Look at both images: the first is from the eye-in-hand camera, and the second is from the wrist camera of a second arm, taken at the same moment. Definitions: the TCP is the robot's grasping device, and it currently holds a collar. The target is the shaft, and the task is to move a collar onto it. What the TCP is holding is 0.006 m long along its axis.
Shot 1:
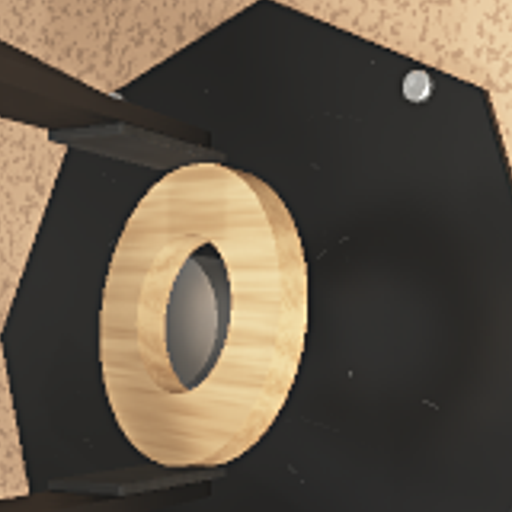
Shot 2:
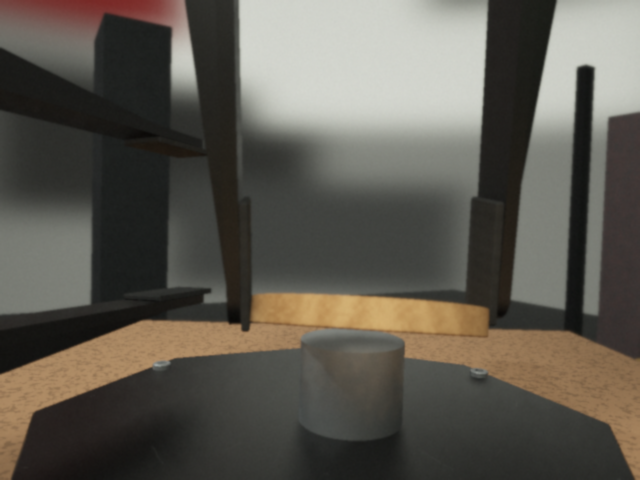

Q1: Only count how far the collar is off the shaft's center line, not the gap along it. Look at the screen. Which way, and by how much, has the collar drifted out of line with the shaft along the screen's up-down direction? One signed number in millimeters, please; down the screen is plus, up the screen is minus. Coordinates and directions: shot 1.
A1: -1.5 mm

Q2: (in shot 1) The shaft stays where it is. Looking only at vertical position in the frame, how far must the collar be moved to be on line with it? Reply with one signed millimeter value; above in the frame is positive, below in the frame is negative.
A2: -1.5 mm

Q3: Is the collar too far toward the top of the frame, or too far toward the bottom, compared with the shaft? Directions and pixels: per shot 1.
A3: Too far toward the top

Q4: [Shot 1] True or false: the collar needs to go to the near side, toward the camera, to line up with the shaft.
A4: False

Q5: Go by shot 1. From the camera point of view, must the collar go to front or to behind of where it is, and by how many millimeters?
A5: To behind, 16.7 mm

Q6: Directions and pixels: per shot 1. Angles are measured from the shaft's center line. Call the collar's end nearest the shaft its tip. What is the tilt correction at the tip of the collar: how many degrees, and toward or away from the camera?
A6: 11° away from the camera

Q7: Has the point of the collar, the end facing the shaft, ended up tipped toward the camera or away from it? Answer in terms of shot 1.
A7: Toward the camera

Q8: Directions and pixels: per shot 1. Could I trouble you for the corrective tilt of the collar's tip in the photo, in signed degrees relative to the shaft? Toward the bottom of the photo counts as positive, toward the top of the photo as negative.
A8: -2°

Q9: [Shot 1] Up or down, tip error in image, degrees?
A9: Down 2°

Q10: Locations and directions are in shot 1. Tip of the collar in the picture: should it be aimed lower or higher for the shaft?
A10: higher
